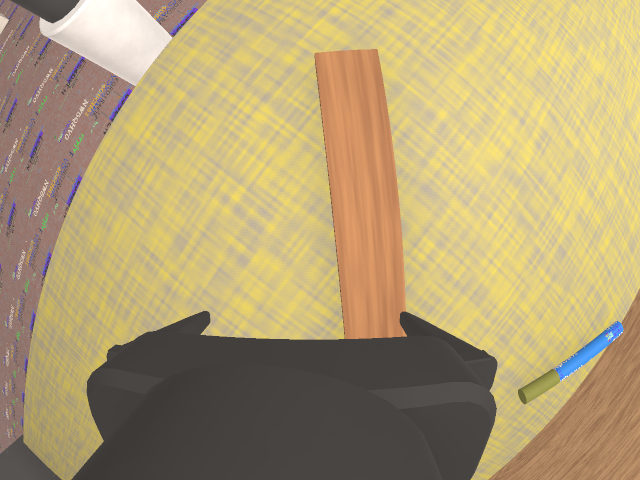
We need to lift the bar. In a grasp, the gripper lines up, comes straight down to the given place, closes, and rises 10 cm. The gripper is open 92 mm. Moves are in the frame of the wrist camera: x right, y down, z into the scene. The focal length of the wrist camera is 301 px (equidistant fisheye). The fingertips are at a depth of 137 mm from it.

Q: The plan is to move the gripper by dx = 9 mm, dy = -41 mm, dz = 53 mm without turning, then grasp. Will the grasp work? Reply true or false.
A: false
